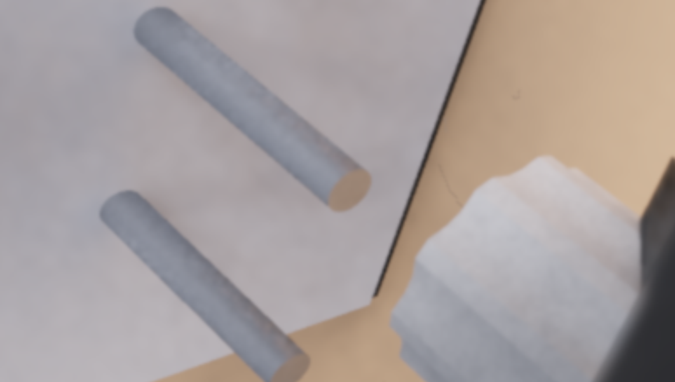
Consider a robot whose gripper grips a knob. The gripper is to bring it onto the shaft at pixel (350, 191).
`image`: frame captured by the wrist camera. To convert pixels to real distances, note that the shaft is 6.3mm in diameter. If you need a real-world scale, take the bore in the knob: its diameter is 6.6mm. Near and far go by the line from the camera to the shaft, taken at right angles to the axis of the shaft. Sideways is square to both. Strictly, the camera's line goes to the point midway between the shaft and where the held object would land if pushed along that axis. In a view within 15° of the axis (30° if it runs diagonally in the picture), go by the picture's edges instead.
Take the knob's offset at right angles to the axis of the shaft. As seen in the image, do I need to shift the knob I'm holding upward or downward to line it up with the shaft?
downward

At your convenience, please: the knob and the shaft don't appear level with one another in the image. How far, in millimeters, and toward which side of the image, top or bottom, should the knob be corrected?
Toward the bottom, 4.0 mm

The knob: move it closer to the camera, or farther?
Farther
